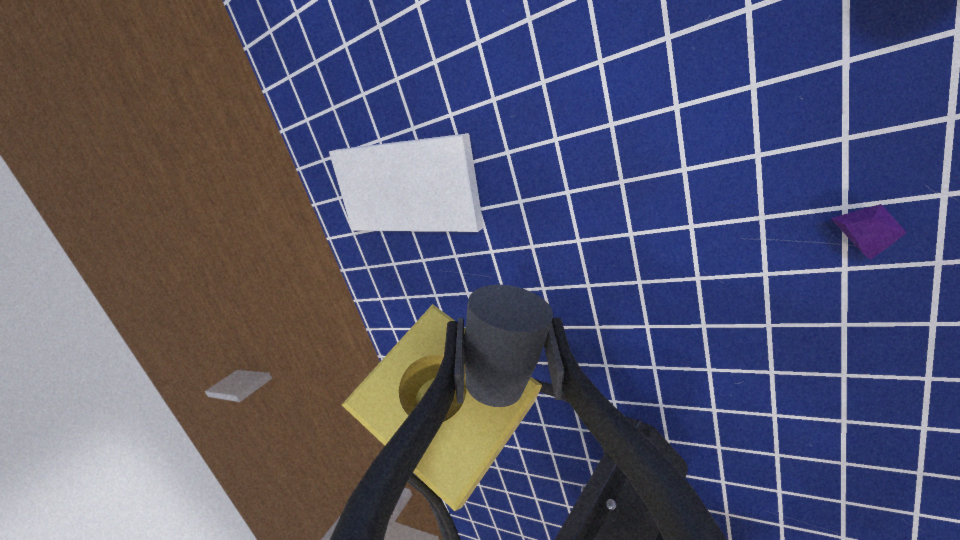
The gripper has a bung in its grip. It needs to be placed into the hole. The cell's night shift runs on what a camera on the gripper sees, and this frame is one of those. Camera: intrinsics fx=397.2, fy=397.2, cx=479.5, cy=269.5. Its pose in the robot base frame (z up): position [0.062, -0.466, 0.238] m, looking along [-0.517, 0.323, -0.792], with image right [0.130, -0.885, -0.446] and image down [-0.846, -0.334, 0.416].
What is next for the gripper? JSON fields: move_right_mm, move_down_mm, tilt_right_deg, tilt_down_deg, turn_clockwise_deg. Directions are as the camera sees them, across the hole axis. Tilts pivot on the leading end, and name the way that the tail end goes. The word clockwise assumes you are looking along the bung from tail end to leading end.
{"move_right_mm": -24.1, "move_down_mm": -1.7, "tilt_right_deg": -10, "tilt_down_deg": 33, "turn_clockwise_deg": 0}

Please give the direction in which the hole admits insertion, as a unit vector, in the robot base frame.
[-0.86, 0.09, -0.50]

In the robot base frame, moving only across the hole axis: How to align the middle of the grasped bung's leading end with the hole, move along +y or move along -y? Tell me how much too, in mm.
22.2 mm +y

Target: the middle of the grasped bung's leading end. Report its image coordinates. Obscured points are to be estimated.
(494, 385)

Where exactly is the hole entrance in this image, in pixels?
(432, 388)

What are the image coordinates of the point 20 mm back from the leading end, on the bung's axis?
(503, 340)

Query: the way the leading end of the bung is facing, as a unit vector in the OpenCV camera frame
[-0.14, 0.88, 0.45]

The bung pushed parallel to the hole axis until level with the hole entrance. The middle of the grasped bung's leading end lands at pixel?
(494, 392)
